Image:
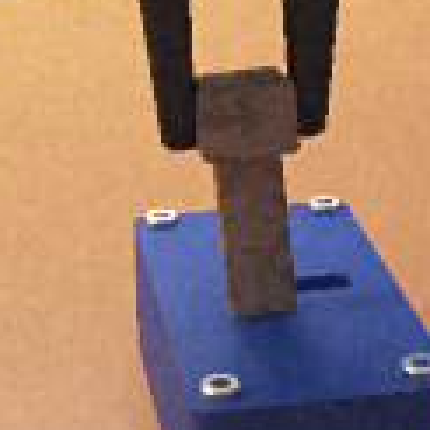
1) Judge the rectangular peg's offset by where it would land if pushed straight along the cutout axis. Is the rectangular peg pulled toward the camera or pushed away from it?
pulled
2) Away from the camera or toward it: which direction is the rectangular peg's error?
Toward the camera.
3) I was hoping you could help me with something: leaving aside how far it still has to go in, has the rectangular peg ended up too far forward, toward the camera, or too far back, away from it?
forward
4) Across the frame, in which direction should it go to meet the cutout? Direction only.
right
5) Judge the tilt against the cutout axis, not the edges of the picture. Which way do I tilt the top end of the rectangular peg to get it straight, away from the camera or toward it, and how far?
Toward the camera, 9 degrees
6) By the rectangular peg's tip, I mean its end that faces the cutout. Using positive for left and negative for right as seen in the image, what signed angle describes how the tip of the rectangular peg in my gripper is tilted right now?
-5°
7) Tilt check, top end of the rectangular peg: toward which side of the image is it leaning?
Left
